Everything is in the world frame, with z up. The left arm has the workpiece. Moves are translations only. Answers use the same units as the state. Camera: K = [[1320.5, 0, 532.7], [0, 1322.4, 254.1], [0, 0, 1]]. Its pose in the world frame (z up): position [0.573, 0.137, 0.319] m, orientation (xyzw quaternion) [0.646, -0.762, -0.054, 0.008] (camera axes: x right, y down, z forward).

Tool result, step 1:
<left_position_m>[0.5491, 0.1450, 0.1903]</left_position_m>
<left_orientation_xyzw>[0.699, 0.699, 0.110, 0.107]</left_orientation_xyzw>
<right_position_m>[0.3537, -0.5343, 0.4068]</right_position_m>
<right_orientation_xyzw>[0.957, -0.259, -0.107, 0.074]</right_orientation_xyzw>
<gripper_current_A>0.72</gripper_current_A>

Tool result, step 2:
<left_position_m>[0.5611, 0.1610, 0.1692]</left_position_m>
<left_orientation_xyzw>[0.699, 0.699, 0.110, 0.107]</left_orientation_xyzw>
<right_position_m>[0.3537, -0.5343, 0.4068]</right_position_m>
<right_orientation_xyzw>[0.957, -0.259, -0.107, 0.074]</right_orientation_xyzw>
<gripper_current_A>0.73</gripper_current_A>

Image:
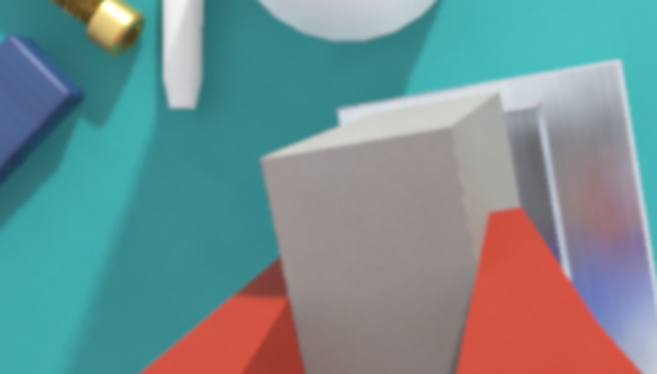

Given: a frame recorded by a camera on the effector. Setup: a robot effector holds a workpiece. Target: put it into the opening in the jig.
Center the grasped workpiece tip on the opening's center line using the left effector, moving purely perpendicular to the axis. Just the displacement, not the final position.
[-0.0016, 0.0001, 0.0000]
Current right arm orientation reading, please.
[0.957, -0.259, -0.107, 0.074]
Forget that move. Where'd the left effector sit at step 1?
[0.5491, 0.1450, 0.1903]
